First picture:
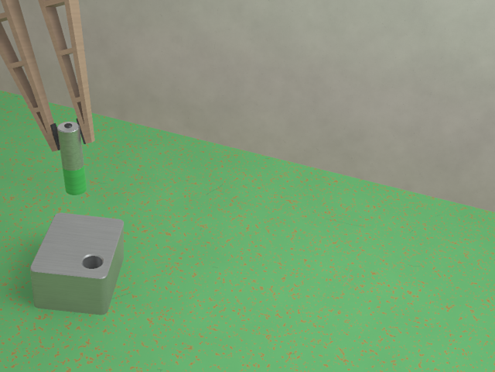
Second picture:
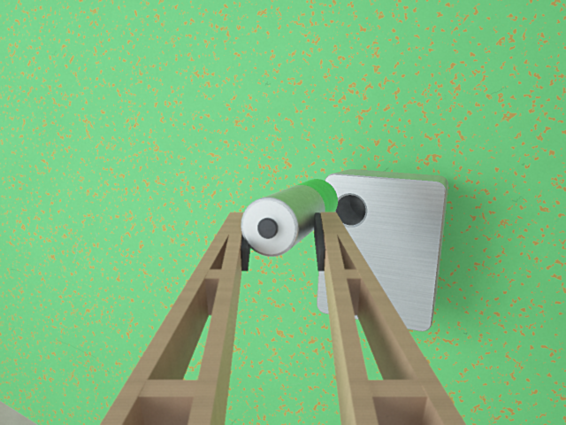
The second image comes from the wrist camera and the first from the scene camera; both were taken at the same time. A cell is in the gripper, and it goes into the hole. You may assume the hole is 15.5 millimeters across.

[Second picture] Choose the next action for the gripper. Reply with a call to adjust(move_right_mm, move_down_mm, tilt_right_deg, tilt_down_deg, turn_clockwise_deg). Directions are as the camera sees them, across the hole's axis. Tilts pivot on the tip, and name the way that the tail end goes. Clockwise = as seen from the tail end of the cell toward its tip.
adjust(-6.4, 15.2, -4, 0, 0)
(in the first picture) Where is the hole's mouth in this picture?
[92, 261]
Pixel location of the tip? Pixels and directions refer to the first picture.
[76, 189]
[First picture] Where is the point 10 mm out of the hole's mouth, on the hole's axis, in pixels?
[92, 251]
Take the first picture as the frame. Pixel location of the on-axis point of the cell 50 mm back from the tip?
[68, 126]
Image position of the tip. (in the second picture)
[317, 200]
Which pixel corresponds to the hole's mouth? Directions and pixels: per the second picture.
[349, 210]
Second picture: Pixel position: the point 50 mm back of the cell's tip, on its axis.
[268, 227]
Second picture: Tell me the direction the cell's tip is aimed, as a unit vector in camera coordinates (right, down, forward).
[0.30, -0.16, 0.94]
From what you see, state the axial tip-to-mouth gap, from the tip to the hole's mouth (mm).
78.9 mm
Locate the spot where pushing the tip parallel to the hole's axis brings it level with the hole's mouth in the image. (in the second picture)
[363, 180]
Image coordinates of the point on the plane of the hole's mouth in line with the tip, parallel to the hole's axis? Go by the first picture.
[80, 273]
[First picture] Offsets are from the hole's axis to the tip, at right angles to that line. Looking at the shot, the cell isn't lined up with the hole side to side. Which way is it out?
Left
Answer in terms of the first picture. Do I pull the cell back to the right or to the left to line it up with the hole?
right
